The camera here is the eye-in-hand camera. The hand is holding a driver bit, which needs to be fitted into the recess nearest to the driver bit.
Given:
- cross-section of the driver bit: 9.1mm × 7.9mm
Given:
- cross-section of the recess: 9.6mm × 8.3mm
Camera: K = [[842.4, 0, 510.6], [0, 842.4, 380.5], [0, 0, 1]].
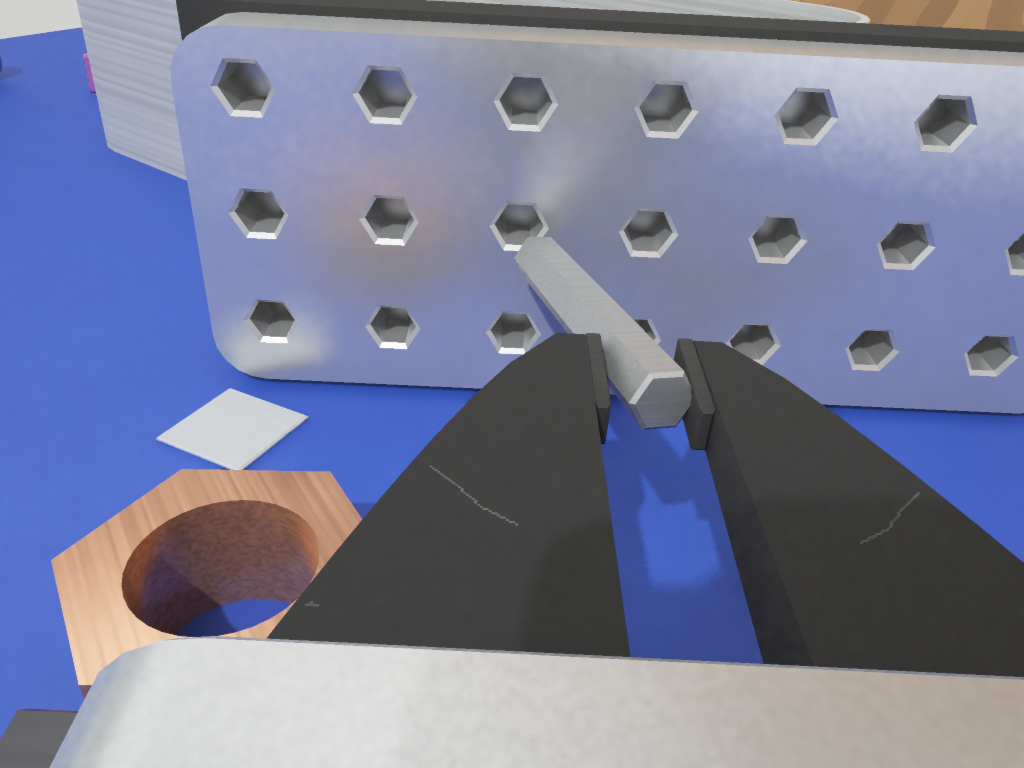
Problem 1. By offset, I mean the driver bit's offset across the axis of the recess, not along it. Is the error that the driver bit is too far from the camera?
Yes
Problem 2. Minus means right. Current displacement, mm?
-3.3 mm
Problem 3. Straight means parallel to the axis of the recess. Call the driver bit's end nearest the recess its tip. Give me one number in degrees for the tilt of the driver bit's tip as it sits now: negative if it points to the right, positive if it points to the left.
+14°
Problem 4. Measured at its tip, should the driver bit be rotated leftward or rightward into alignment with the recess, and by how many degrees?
Rightward, 14°
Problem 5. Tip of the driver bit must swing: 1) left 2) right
2
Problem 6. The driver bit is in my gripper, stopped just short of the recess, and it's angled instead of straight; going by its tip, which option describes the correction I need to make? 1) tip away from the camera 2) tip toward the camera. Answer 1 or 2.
2
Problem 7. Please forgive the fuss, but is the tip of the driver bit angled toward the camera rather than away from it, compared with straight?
No
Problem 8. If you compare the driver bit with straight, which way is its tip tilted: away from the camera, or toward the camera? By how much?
Away from the camera, 7 degrees
